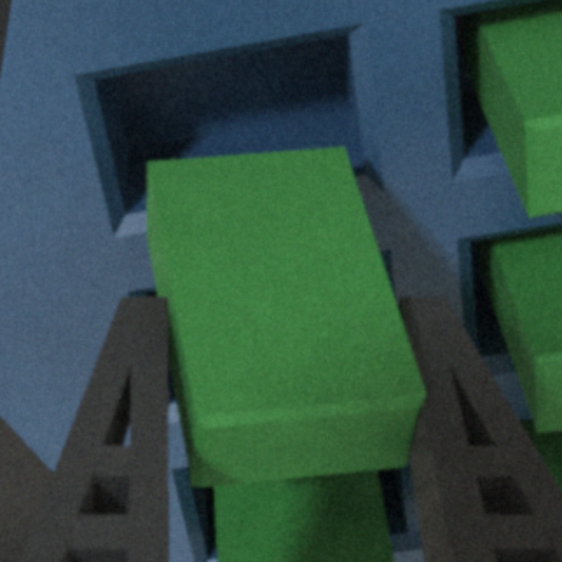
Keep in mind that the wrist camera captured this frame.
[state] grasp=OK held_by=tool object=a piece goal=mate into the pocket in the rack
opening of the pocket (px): [233, 135]
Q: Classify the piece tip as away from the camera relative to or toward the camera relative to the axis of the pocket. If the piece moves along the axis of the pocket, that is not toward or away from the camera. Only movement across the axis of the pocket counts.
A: away
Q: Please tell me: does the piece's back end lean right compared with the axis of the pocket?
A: yes
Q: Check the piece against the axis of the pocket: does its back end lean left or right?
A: right
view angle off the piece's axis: 44°
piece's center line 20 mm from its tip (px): [279, 333]
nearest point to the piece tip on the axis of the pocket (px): [234, 146]
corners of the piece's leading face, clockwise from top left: [154, 161], [334, 147], [325, 209], [152, 224]
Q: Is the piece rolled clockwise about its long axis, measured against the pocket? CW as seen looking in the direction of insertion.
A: yes
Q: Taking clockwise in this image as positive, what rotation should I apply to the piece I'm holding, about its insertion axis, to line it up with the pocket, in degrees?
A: -11°
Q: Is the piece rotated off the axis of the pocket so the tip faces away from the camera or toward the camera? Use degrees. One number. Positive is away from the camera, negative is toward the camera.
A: -14
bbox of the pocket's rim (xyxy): [93, 41, 367, 222]
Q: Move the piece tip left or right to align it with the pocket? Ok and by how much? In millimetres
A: left, 0.4 mm
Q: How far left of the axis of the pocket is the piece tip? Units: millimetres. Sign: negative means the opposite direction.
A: -0.4
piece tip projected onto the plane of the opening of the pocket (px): [241, 175]
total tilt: 15°
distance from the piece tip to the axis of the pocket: 4.7 mm
